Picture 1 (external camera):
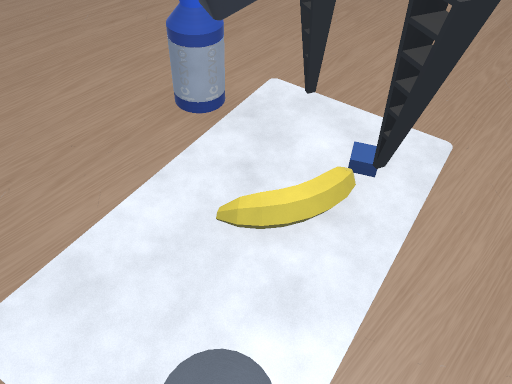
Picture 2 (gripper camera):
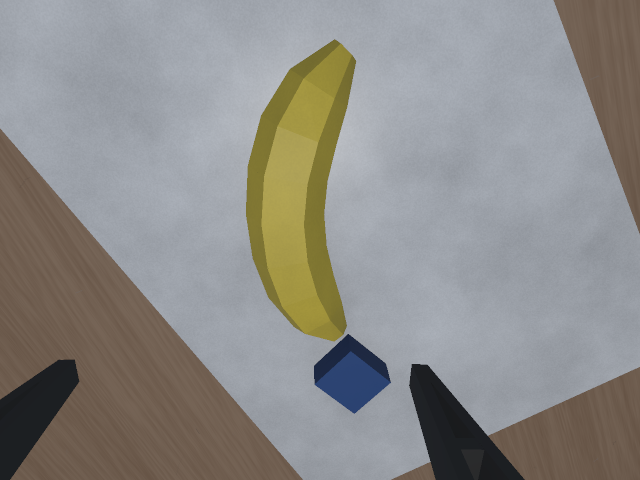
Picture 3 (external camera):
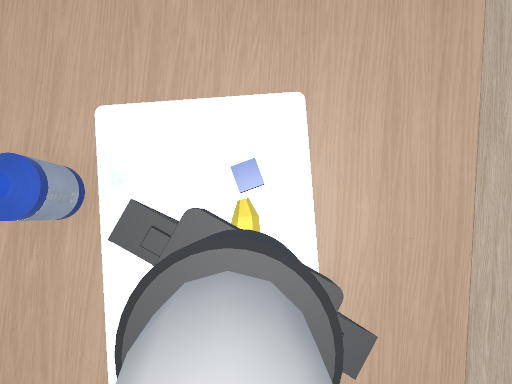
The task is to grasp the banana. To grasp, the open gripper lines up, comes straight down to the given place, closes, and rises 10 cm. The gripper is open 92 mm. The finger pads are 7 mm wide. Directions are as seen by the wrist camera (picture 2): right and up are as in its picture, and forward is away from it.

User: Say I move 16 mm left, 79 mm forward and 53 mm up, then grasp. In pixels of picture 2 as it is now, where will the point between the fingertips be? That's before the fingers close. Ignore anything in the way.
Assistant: [240, 204]

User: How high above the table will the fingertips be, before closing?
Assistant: 6 mm

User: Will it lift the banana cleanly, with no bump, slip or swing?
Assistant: Yes
